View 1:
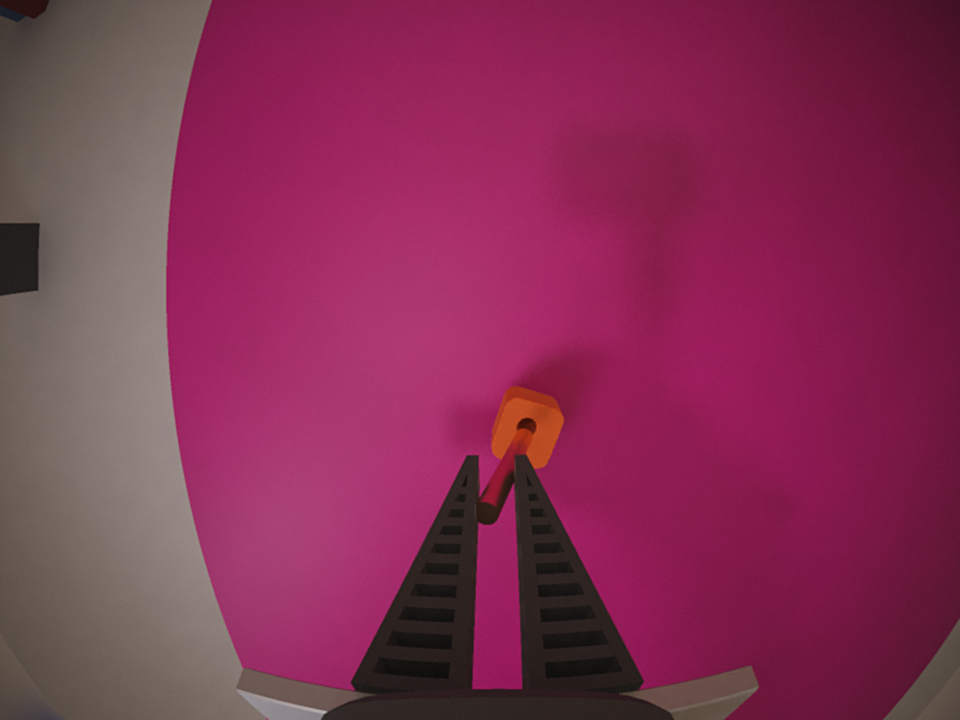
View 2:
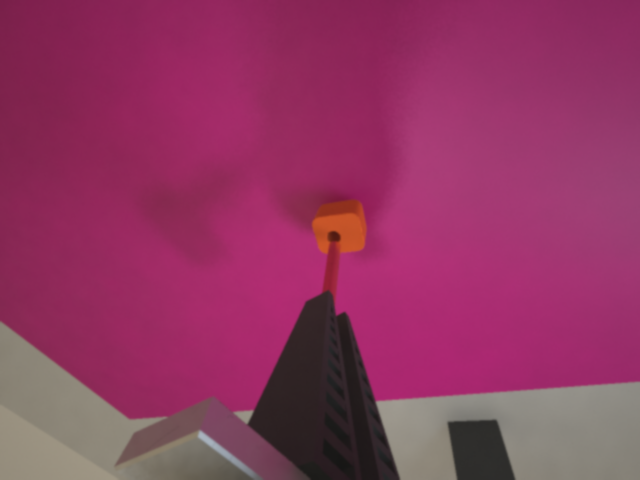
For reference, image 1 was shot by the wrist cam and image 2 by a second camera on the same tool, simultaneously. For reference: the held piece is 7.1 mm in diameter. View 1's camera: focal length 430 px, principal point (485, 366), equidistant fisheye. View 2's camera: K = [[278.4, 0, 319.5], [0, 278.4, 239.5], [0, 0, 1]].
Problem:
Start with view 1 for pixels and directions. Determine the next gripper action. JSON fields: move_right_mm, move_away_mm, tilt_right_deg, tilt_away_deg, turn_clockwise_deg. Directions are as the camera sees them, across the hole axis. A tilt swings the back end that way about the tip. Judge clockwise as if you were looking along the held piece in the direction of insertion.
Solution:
{"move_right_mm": 2.0, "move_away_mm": -0.9, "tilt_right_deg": 12, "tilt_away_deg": 5, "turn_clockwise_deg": 0}
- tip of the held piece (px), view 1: (523, 436)
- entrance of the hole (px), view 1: (527, 427)
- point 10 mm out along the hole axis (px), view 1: (528, 436)
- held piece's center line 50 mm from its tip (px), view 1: (497, 490)
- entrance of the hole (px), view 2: (333, 237)
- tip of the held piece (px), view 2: (334, 245)
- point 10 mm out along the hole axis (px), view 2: (330, 246)
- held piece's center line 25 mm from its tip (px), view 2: (330, 280)
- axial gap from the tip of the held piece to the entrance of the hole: 7.5 mm
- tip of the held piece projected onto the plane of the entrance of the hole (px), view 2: (336, 238)
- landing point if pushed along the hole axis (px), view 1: (522, 430)
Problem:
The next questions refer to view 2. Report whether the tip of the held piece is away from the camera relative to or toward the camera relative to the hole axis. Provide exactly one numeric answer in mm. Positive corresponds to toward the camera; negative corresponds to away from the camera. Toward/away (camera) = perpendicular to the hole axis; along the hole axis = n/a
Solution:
-0.3
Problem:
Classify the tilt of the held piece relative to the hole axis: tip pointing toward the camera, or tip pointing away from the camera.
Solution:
toward
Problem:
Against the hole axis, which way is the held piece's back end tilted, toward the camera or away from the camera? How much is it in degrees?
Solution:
away, 11°
